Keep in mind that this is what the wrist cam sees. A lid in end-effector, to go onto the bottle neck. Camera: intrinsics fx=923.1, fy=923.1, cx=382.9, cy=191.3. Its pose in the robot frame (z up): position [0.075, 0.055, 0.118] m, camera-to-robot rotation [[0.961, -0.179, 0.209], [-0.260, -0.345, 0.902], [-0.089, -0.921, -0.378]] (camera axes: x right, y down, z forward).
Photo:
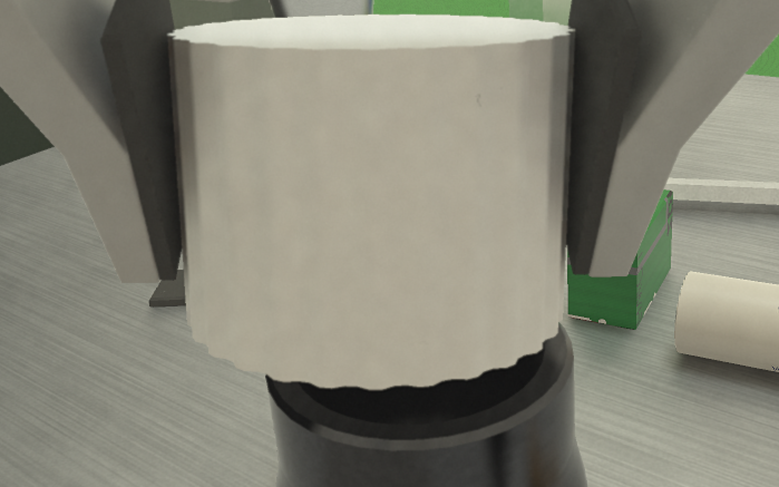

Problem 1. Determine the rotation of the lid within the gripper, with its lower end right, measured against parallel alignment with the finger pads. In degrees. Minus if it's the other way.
0

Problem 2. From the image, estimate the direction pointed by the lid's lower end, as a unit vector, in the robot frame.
[-0.11, -0.11, -0.99]

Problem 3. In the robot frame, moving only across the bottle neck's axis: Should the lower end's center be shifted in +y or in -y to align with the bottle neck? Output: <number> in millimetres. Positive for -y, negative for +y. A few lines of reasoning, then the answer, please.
Move right ≈ 4.4 mm, along [0.97, -0.23, 0.00]
Move away from the camera ≈ -0.3 mm, along [0.23, 0.97, 0.00]
y: 4.4 × -0.23 + -0.3 × 0.97 = -1.3 mm
Answer: 1.3

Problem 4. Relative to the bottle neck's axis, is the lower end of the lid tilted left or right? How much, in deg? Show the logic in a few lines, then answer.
Lower end at (375, 304)
30 mm back along its center line: (371, 43)
If it were straight, that would be at (348, 50)
The difference has a component of 23.8 px right
At about 9.47 px/mm, that's 23.8 / 9.47 = 2.5 mm
Its upper end leans asin(2.5 / 30) = 5° that way, so its lower end points left
Answer: left, 5 deg

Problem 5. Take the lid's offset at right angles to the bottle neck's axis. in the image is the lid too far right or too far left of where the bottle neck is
too far left

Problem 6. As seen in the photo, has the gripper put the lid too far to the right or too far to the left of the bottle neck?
It has put it too far to the left.

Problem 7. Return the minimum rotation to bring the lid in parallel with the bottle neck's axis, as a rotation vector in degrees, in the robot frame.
[6, -6, 0]

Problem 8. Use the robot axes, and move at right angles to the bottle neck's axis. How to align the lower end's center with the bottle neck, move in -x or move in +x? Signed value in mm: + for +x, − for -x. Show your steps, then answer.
Move right ≈ 4.4 mm, along [0.97, -0.23, 0.00]
Move away from the camera ≈ -0.3 mm, along [0.23, 0.97, 0.00]
x: 4.4 × 0.97 + -0.3 × 0.23 = 4.2 mm
Answer: 4.2

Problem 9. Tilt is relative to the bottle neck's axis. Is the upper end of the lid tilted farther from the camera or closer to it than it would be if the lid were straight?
farther

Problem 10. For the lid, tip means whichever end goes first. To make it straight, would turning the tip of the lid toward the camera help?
No

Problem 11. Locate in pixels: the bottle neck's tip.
(417, 347)

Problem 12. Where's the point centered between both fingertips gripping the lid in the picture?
(374, 217)

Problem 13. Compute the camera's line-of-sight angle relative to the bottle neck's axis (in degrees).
58 deg

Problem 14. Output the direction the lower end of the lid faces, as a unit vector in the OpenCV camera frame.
[0.01, 0.97, 0.25]

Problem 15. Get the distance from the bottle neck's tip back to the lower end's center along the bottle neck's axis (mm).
6.1 mm

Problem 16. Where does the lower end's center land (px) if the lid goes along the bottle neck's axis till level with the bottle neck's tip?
(379, 349)
